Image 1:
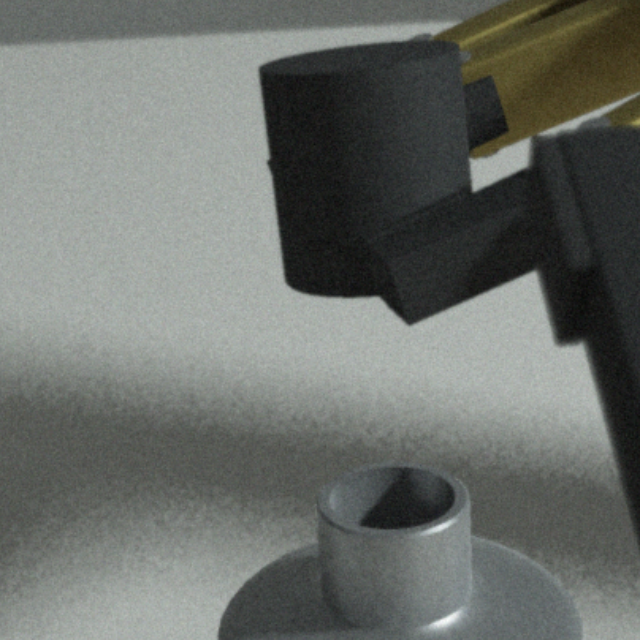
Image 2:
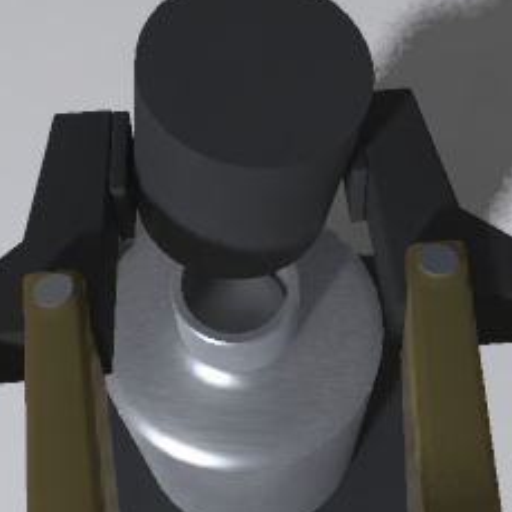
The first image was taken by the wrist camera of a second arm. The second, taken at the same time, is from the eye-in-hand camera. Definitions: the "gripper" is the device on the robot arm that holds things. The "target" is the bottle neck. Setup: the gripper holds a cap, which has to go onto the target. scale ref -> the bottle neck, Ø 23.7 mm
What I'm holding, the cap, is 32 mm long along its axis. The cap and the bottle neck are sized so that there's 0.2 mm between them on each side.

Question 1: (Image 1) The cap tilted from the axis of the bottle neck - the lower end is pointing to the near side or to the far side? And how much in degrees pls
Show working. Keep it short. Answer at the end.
If it were straight, the cap would be seen about 69° from end-on
It's seen about 75° from end-on
Its upper end leans 75 - 69 = 6° to the far side, so its lower end points to the near side
=> Near side, 6°
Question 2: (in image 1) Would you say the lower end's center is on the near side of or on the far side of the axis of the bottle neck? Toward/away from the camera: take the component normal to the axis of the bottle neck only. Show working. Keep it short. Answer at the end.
Image 1: lower end at (381, 270), bottle neck at (392, 496)
Image 2: lower end at (232, 190), bottle neck at (234, 282)
Let g be the gap along the axis, d the offset away from image 1's camera, and s the offset to the right in image 1
s ≈ 0.1 mm
In image 1 it looks 32.9 mm out along the axis: 0.87 g + 0.49 d = 32.9
In image 2 it looks 1.1 mm across the axis (right is positive): 0.92 d - 0.39 s = 1.1
Solving: g = 37.1 mm, d = 1.2 mm
=> Far side
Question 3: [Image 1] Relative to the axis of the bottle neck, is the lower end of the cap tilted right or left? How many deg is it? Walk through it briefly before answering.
Lower end at (381, 270)
30 mm back along its center line: (359, 68)
If it were straight, that would be at (372, 71)
The difference has a component of 12.4 px left
At about 7.1 px/mm, that's 12.4 / 7.1 = 1.7 mm
Its upper end leans asin(1.7 / 30) = 3° that way, so its lower end points right
=> Right, 3°
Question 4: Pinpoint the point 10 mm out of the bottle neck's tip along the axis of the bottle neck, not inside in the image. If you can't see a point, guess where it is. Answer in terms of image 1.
(389, 439)
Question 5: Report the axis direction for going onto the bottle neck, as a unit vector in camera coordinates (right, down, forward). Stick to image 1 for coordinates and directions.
[0.07, 0.93, 0.35]
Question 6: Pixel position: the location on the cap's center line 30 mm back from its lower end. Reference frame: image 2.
(254, 72)
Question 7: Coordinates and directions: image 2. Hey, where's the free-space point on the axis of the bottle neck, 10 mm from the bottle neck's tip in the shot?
(232, 260)
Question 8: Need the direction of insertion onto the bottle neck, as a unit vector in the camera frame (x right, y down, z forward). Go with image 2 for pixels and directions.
[0.02, 0.49, 0.87]
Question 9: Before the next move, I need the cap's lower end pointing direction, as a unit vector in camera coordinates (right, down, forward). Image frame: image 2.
[-0.11, 0.50, 0.86]
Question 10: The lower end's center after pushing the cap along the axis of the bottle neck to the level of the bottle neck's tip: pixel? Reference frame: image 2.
(241, 284)
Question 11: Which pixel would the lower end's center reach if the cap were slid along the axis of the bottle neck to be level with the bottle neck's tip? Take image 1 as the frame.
(392, 492)
